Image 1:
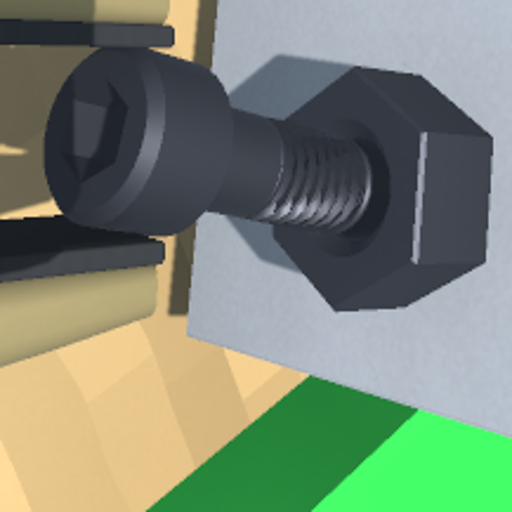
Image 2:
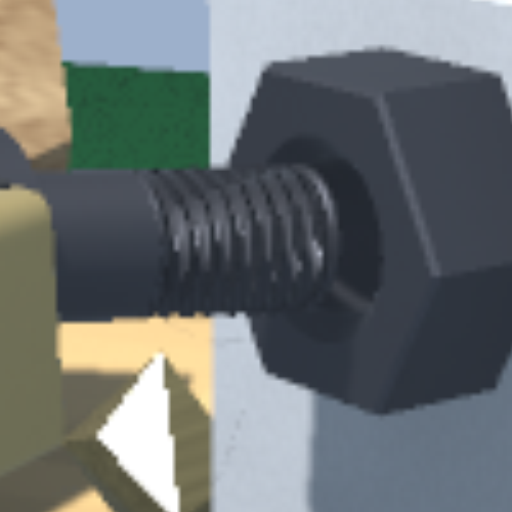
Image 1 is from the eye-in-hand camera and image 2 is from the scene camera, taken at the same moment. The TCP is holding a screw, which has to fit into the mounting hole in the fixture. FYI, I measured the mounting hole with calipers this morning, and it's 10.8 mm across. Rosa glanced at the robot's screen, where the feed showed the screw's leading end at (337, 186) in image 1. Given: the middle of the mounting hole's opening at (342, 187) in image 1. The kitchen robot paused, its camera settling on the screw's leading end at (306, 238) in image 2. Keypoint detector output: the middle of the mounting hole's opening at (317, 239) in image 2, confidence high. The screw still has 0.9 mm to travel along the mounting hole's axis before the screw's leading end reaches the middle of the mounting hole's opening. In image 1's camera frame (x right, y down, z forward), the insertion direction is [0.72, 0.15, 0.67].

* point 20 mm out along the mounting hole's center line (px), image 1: (182, 181)
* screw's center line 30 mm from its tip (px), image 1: (104, 132)
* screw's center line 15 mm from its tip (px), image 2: (103, 245)
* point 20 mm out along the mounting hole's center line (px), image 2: (64, 285)
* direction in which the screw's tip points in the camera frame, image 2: [0.85, -0.07, 0.52]
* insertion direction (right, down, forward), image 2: [0.78, -0.19, 0.59]
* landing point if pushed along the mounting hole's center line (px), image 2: (316, 236)
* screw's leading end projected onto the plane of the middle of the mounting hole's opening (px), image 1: (343, 186)

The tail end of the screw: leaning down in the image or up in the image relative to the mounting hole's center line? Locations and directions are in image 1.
up

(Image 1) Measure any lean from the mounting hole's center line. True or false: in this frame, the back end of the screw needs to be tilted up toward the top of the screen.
False

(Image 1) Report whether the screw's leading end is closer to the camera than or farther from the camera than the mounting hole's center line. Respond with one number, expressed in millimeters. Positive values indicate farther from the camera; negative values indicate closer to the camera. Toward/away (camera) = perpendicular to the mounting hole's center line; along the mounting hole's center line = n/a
0
